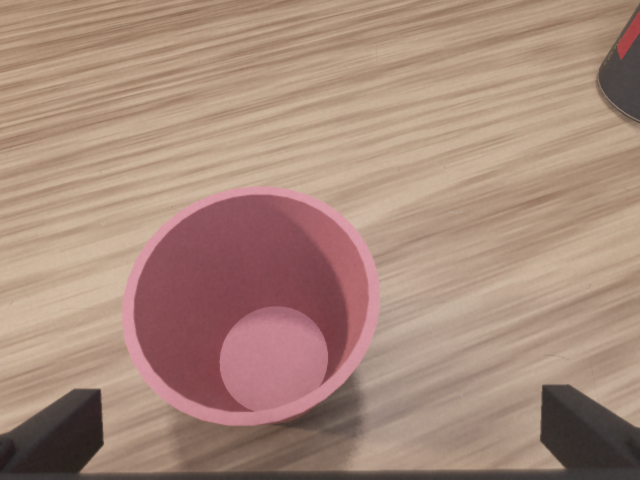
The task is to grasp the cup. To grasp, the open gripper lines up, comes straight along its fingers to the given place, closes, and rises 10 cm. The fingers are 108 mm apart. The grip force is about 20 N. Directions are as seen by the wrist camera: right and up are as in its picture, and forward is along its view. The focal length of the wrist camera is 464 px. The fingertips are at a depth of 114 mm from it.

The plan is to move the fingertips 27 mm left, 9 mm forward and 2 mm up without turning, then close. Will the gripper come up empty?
Yes.

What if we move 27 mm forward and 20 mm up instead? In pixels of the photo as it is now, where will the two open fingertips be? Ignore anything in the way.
[143, 318] and [499, 314]

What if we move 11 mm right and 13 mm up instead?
[147, 364] and [585, 360]
